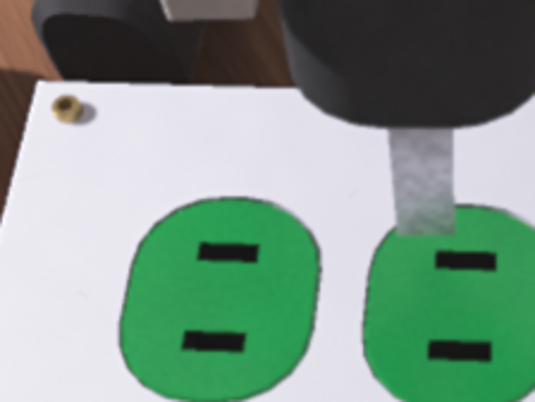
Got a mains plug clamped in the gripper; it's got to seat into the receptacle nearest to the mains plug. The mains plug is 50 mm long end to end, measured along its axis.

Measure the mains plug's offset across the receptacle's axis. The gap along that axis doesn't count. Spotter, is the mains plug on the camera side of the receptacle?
No
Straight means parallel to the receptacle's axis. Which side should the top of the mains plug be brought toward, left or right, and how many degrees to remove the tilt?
Left, 2°
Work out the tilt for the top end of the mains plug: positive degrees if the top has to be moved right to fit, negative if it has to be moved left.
-2°
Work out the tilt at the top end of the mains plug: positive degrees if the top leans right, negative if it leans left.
+2°
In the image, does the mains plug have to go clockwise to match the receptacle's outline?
Yes.
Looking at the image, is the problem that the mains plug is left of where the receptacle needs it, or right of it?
It's left of it.
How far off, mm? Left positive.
3.3 mm
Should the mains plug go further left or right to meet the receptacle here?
right
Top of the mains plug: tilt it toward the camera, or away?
Toward
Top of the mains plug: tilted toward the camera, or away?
Away
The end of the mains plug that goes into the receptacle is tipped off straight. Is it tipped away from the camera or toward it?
toward
